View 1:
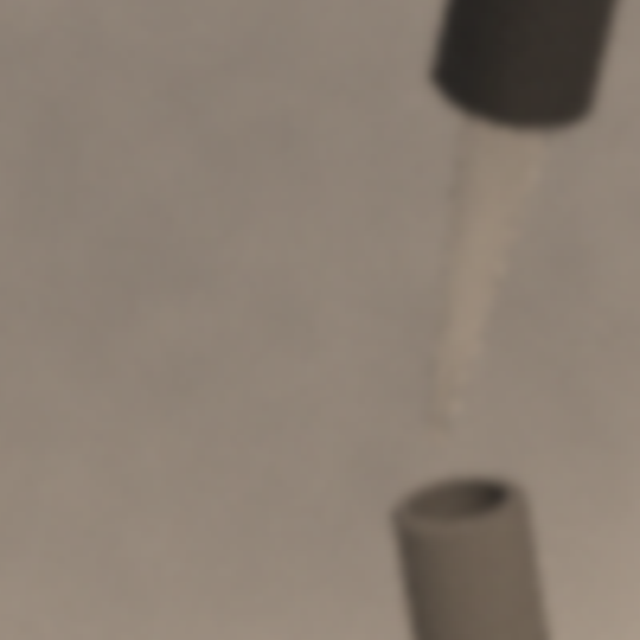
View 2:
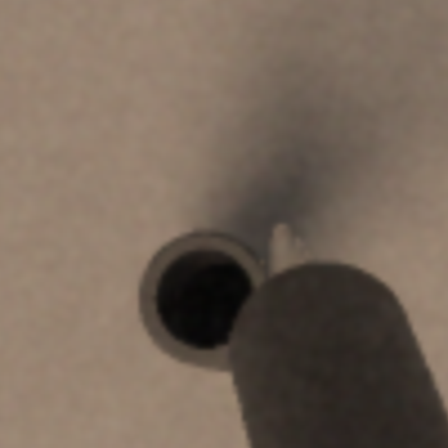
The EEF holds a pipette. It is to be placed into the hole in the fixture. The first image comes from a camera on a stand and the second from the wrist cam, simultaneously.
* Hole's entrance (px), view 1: (458, 500)
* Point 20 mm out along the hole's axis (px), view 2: (189, 289)
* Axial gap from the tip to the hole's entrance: 1.9 mm
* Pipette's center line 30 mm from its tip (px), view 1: (519, 58)
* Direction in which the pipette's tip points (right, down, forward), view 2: [-0.08, -0.43, 0.90]
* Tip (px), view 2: (281, 232)
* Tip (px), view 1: (433, 442)
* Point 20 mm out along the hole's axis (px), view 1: (416, 237)
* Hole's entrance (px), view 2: (205, 298)
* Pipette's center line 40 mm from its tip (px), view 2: (342, 414)
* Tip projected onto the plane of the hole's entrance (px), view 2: (282, 234)
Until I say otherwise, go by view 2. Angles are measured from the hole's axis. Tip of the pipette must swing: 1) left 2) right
2
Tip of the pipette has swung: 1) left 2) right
1
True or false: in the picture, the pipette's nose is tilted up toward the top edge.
True
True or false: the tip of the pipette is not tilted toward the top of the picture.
False
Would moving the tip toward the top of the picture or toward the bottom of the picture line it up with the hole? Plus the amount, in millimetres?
Down, 4.6 mm
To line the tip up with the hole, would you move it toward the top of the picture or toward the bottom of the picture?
Down
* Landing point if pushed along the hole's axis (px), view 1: (437, 466)
